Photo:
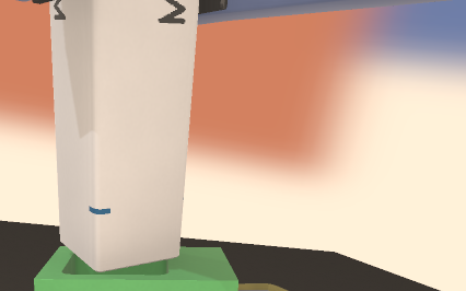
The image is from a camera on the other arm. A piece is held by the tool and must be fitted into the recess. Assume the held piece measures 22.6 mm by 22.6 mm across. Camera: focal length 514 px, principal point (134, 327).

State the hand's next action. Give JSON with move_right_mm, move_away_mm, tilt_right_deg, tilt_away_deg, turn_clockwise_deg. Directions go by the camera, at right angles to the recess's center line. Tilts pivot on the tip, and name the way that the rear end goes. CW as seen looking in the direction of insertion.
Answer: {"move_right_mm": -0.1, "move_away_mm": -3.6, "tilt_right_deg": -2, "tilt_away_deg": 9, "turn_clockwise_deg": 31}
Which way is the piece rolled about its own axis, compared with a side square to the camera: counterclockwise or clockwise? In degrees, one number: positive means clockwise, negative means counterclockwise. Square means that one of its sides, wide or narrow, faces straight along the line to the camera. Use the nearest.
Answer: -28
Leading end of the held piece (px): (118, 248)
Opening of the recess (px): (118, 261)
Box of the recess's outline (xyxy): [59, 249, 169, 275]
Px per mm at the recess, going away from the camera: 1.0
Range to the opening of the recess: 12.5 cm
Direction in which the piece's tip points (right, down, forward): [-0.03, 0.86, 0.50]
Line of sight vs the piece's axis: 68 degrees
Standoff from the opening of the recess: 2 mm
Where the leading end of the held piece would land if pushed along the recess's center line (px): (118, 257)
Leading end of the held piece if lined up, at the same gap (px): (117, 252)
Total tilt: 9 degrees
